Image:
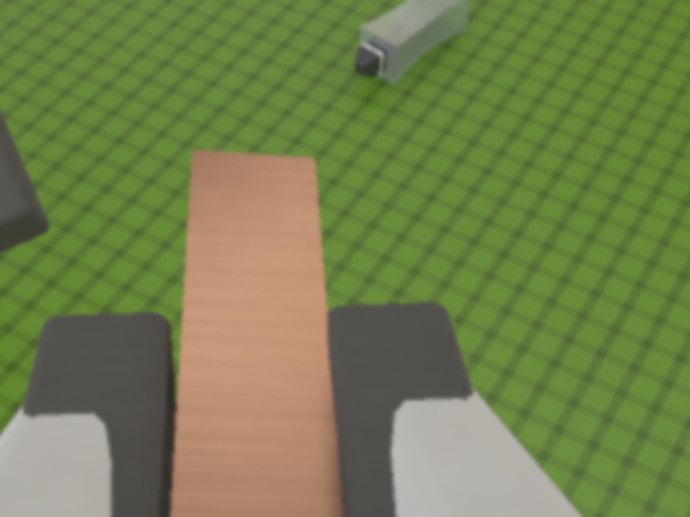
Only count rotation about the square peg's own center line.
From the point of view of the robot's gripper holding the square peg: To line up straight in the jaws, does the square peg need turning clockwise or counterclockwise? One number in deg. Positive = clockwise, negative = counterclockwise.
-6

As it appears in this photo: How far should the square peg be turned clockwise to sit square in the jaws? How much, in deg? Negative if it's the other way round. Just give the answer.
-6

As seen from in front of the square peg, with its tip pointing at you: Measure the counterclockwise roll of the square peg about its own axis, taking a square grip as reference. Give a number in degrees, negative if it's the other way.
6

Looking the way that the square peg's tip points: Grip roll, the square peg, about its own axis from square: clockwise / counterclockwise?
clockwise
